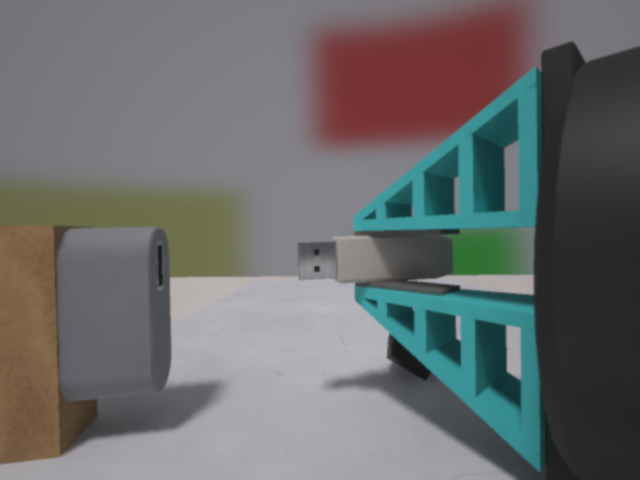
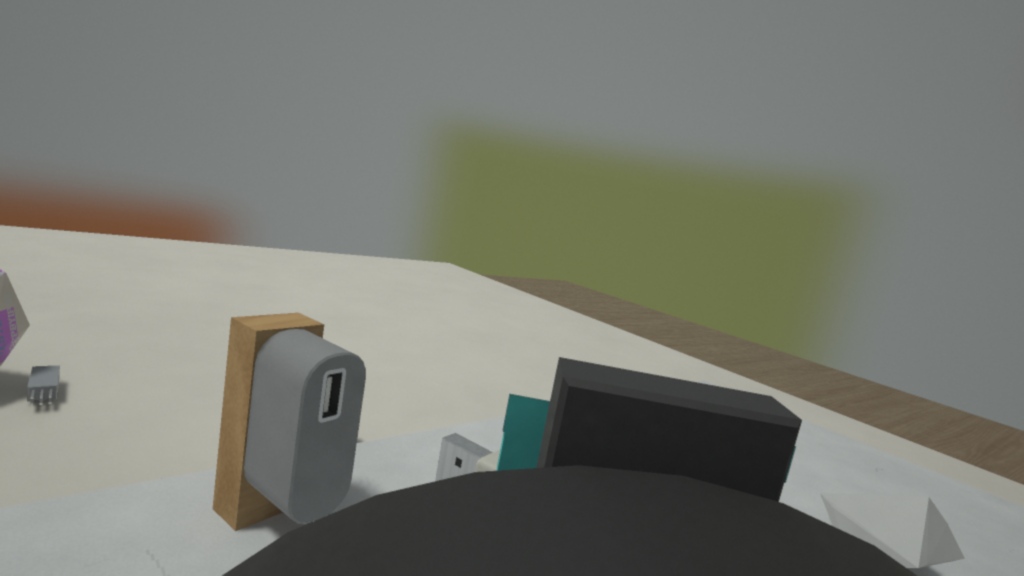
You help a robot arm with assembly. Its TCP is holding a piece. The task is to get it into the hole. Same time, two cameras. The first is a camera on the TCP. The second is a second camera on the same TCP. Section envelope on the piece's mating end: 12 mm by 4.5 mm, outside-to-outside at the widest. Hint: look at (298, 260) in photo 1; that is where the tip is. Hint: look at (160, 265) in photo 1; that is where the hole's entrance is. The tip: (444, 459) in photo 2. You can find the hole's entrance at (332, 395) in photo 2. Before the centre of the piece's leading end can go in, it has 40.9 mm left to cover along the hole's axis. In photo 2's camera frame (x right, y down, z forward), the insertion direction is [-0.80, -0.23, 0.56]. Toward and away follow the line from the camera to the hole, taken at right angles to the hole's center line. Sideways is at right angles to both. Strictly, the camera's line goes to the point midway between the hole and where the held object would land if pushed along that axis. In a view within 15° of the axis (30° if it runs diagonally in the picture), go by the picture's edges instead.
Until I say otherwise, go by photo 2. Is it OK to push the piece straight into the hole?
Yes. It's lined up and straight, so slide it straight in.

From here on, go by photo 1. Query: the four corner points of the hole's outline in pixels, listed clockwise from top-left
(157, 245), (161, 244), (162, 284), (158, 287)

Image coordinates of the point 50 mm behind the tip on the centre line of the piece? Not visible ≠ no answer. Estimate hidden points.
(443, 255)

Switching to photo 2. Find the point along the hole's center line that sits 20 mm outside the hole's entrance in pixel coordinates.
(382, 423)

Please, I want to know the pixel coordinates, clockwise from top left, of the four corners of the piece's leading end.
(441, 437), (455, 431), (447, 481), (433, 488)

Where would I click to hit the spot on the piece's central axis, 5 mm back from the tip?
(461, 469)

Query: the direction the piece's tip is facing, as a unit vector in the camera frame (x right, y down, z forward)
[-0.80, -0.23, 0.56]

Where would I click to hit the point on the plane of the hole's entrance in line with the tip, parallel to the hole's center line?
(332, 395)

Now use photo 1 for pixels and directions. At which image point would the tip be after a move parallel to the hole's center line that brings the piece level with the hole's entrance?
(160, 265)
